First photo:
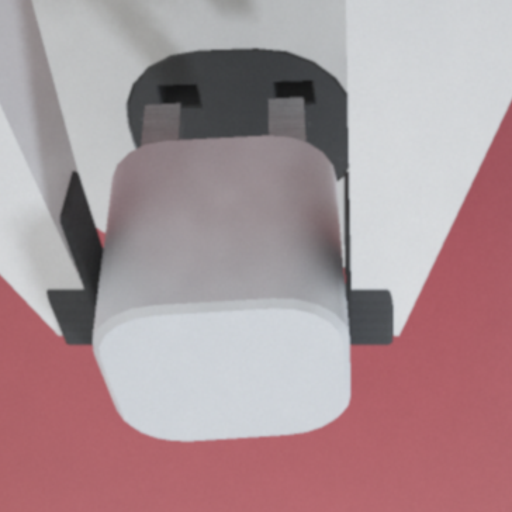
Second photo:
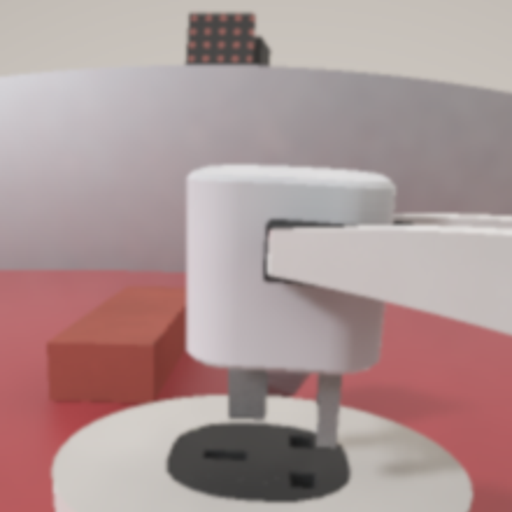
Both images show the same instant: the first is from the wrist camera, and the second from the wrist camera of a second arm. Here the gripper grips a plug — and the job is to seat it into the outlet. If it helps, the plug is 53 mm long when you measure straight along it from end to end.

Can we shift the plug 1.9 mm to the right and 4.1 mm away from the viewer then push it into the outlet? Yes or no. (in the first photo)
No. Swing the plug's back end 5° to the left, pivoting on its leading end. Twist it 2° anticlockwise, as seen from its back end. Then make that move, and push it straight in.
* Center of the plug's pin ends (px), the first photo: (231, 146)
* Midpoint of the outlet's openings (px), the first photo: (243, 132)
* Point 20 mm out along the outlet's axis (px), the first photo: (234, 204)
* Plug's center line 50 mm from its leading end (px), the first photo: (228, 366)
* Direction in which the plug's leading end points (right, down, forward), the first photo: [-0.08, -0.80, 0.60]
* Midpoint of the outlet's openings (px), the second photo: (259, 456)
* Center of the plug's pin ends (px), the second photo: (281, 418)
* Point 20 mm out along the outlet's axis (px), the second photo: (264, 369)
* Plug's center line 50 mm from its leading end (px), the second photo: (292, 185)
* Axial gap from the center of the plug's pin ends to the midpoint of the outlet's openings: 9.0 mm
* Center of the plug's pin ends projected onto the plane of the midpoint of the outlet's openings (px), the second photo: (279, 456)
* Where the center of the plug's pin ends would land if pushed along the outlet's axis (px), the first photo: (235, 115)

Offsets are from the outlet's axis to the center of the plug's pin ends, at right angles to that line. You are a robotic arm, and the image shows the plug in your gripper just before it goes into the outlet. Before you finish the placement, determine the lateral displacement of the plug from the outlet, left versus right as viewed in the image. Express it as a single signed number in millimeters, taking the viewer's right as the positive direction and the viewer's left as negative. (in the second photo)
+4.4 mm
